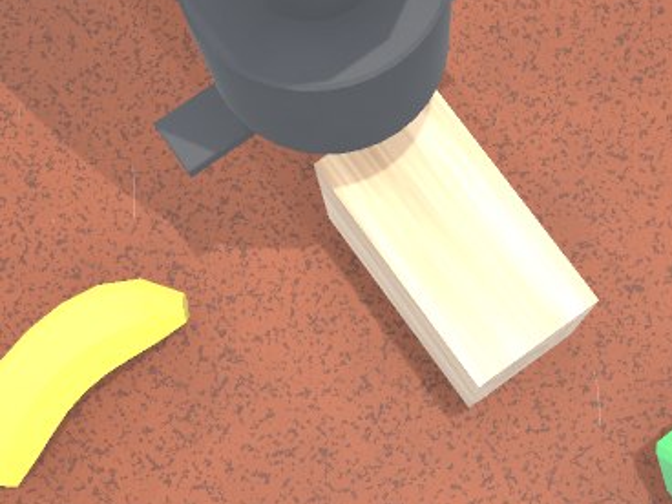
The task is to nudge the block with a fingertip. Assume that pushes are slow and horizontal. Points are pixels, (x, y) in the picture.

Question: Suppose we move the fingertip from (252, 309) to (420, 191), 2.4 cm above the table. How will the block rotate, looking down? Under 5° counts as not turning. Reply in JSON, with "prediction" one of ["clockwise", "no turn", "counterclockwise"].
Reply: {"prediction": "clockwise"}
